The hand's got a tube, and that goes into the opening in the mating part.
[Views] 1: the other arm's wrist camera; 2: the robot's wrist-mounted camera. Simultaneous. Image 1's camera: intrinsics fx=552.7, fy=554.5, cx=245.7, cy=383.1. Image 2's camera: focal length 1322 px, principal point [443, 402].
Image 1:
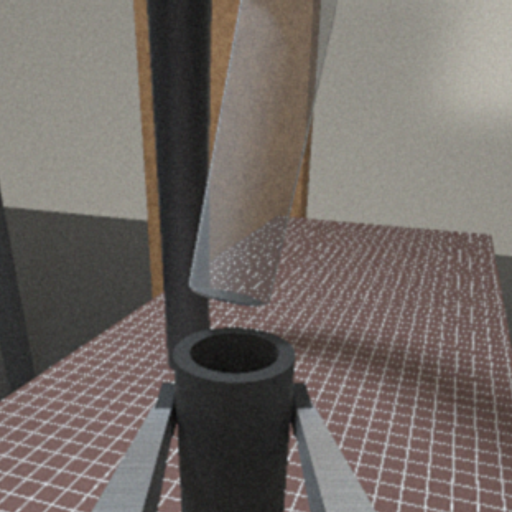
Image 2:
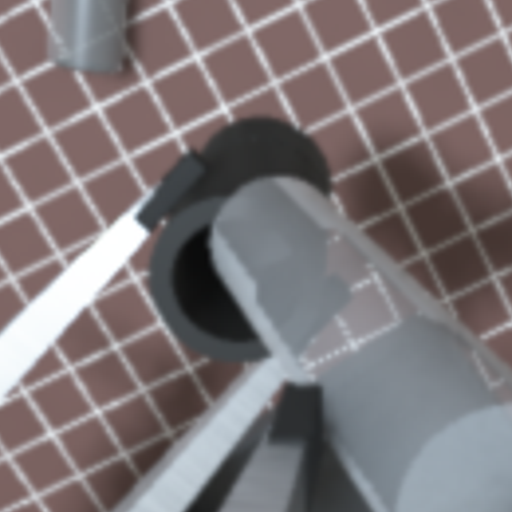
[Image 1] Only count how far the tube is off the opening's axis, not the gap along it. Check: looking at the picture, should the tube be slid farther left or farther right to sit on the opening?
Farther right
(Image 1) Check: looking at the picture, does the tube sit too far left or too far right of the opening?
Too far left
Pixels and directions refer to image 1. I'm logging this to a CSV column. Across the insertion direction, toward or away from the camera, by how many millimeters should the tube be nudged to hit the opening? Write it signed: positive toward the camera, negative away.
14.6
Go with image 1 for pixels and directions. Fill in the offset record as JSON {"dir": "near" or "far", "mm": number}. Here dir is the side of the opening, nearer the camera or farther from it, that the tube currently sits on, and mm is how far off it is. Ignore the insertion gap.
{"dir": "far", "mm": 14.6}
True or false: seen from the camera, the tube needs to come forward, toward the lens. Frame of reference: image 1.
True
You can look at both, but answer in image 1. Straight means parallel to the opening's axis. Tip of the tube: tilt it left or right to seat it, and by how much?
Right by 11°
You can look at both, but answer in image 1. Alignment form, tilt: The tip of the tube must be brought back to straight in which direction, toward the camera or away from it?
The tip must be brought back 12° away from the camera.
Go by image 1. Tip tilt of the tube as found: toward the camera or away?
As found, the tip is tilted 12° toward the camera.
